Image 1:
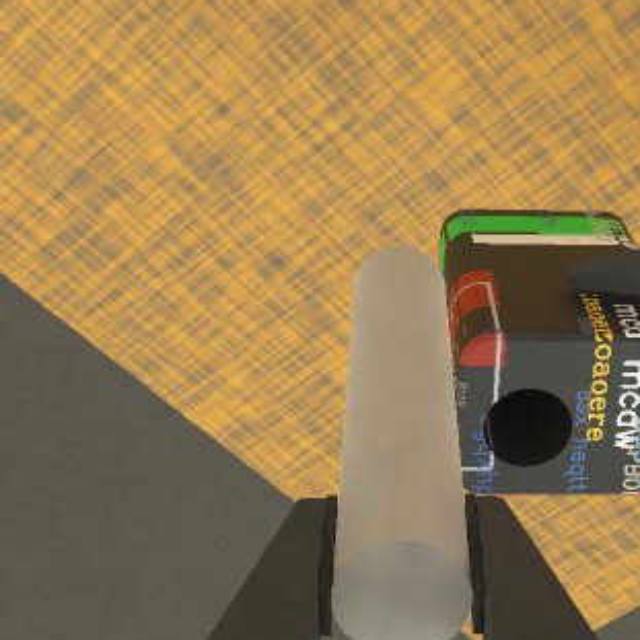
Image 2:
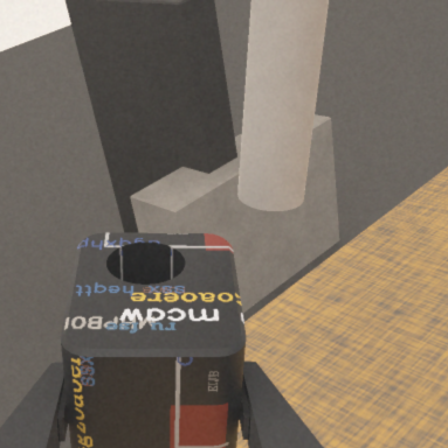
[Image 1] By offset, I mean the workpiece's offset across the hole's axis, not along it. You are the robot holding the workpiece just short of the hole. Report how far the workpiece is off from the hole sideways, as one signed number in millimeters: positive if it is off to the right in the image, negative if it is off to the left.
-14.7 mm

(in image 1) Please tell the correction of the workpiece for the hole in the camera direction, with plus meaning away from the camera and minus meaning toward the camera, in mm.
+26.3 mm

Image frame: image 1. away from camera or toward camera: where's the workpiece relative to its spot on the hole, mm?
toward camera, 26.3 mm
